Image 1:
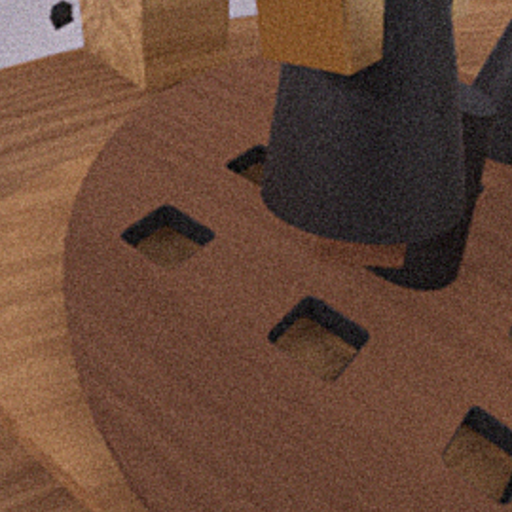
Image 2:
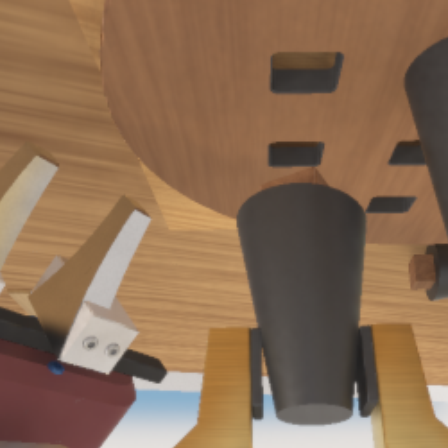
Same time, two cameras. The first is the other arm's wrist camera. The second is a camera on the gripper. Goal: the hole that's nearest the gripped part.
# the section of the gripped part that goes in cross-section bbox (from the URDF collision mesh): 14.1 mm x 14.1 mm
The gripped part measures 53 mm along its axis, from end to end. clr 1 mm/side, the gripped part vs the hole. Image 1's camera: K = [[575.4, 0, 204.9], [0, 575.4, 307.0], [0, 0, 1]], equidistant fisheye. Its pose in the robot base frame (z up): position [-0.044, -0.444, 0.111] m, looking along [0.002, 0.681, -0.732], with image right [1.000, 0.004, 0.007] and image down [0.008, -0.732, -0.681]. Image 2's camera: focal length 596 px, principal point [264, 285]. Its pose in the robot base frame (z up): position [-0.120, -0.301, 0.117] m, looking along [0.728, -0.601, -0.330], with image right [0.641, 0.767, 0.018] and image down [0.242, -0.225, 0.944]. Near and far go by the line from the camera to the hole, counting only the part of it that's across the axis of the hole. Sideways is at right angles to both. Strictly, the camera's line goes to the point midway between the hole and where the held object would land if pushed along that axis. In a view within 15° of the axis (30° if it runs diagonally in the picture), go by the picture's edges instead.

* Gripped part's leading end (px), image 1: [359, 240]
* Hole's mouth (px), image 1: [319, 336]
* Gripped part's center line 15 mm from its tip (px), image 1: [365, 160]
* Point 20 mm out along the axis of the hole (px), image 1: [344, 269]
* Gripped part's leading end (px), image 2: [299, 191]
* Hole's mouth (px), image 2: [305, 73]
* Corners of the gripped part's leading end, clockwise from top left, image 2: [260, 184], [314, 166], [337, 197], [286, 213]
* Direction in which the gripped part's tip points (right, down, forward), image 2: [-0.03, -0.89, 0.46]
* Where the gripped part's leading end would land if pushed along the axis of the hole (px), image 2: [295, 77]
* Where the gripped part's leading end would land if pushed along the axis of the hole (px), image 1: [320, 346]
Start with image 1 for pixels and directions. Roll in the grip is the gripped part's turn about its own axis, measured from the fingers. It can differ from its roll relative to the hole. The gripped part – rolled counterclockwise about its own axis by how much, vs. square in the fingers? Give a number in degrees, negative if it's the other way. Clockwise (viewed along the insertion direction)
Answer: 28
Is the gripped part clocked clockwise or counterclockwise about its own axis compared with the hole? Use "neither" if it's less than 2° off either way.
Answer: Counterclockwise
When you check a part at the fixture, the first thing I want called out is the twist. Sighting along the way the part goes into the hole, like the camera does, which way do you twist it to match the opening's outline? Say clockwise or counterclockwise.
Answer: clockwise
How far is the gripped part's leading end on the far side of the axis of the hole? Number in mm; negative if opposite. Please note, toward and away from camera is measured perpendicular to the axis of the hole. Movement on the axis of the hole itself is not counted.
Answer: -3
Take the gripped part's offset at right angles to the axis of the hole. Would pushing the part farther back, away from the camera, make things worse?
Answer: No
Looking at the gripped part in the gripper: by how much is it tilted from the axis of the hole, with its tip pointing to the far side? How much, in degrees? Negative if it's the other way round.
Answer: -4
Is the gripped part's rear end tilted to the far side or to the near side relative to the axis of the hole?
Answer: Far side
